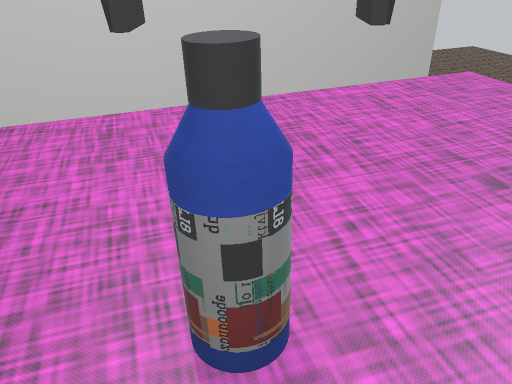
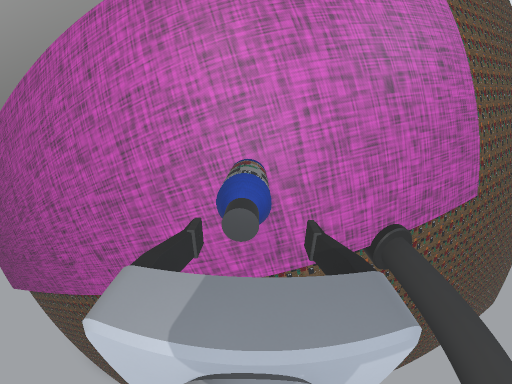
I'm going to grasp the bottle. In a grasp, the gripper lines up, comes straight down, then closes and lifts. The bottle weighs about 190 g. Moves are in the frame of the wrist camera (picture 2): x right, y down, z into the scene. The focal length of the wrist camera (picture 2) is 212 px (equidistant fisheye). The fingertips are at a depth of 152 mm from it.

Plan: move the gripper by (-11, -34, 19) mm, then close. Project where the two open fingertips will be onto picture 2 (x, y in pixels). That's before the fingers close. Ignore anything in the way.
(195, 185) and (287, 187)

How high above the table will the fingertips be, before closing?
124 mm

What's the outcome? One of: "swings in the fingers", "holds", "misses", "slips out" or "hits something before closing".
slips out
